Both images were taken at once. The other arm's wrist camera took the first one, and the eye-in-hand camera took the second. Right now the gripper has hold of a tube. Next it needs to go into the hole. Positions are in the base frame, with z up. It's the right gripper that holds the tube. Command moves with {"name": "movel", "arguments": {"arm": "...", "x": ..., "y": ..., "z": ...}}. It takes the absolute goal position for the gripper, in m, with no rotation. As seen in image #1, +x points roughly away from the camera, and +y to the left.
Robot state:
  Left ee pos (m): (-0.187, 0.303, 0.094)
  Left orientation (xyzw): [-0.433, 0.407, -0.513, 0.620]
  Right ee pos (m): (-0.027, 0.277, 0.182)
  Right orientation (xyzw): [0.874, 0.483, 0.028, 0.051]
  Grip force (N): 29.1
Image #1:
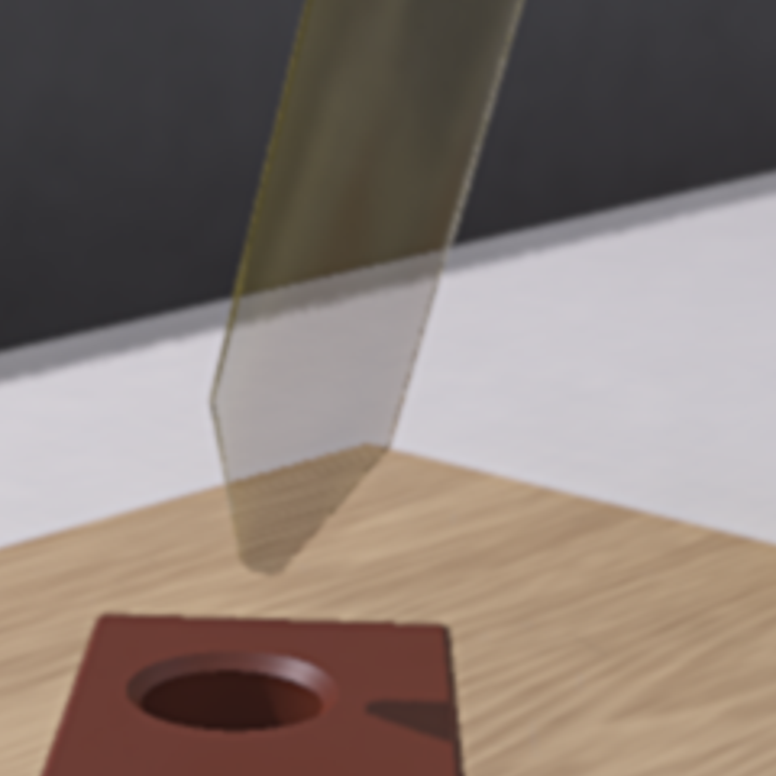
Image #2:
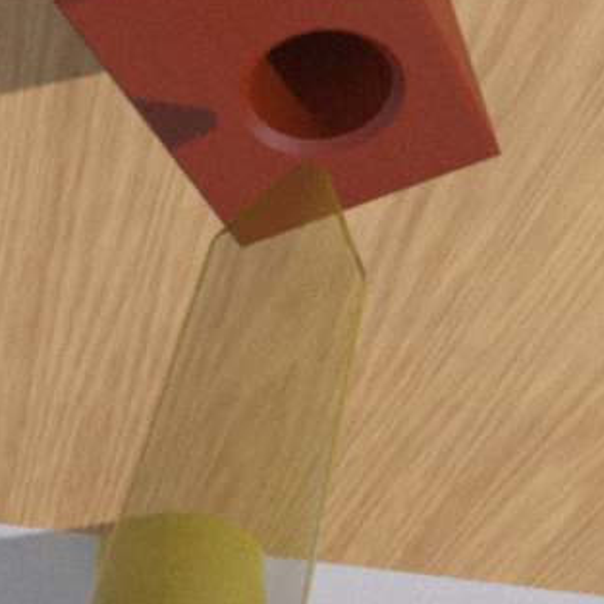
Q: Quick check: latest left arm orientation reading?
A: [-0.433, 0.407, -0.513, 0.620]
